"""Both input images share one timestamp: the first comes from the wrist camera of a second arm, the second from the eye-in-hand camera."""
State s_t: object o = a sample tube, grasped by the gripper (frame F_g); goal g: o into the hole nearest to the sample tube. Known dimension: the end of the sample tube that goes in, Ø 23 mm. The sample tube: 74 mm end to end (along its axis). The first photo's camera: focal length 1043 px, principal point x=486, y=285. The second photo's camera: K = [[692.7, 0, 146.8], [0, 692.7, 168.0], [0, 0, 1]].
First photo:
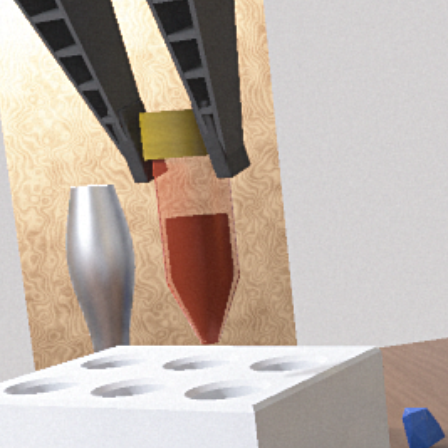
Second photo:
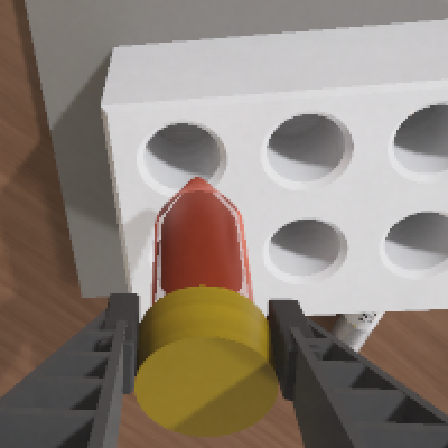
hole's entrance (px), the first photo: x=227, y=389
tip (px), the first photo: x=210, y=342
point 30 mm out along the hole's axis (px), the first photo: x=217, y=297
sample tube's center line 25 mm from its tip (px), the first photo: x=202, y=265
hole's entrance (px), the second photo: x=181, y=160
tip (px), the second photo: x=197, y=185
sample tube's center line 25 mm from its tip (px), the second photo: x=199, y=238
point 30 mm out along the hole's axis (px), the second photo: x=182, y=217
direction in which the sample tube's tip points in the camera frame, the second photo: [0.04, -0.51, 0.86]
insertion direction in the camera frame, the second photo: [0.04, -0.51, 0.86]
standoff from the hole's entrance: 15.3 mm
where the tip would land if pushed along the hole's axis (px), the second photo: x=196, y=158
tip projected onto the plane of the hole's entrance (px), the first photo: x=215, y=389
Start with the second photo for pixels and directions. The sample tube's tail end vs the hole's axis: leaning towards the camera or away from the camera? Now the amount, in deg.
0 degrees
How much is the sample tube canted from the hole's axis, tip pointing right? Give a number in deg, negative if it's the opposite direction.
0
